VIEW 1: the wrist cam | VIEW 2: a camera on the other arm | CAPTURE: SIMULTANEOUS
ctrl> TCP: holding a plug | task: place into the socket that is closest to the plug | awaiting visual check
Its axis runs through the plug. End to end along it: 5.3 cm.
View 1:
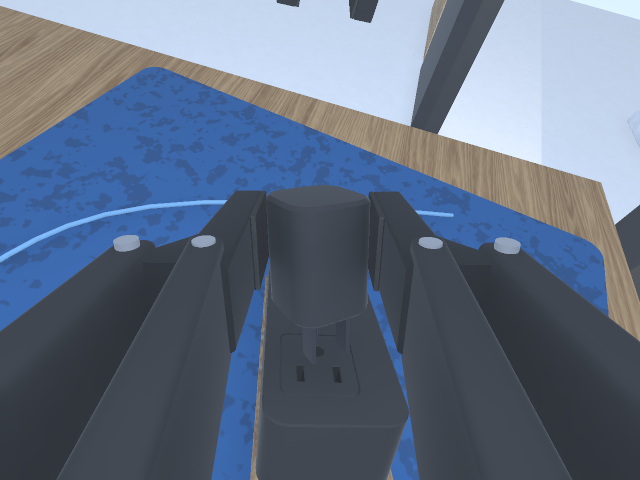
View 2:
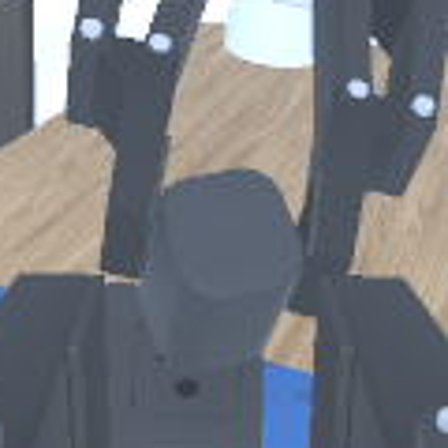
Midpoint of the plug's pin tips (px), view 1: (319, 345)
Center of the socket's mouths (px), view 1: (317, 362)
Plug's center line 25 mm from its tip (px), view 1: (317, 279)
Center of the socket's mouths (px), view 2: (188, 366)
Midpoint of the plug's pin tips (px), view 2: (192, 346)
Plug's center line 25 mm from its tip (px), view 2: (209, 296)
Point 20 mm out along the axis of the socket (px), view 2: (190, 318)
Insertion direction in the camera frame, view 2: [-0.05, 0.53, 0.85]
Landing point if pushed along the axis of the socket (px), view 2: (191, 365)
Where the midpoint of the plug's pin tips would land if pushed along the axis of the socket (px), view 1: (316, 362)
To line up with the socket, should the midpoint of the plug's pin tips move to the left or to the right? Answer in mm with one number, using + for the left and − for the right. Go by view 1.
-1
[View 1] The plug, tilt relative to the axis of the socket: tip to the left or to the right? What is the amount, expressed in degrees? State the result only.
9° right
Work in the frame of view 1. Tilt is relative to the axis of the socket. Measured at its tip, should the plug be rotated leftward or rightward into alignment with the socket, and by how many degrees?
Leftward, 9°
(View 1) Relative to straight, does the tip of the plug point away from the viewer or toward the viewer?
toward
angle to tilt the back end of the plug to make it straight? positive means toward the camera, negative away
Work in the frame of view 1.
+6°
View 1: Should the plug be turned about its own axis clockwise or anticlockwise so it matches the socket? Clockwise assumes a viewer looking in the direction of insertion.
Clockwise
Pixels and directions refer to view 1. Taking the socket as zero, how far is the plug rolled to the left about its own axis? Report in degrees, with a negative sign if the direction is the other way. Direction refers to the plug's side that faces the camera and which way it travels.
-24
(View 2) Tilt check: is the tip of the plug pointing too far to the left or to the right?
left
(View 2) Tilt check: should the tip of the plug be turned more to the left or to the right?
right
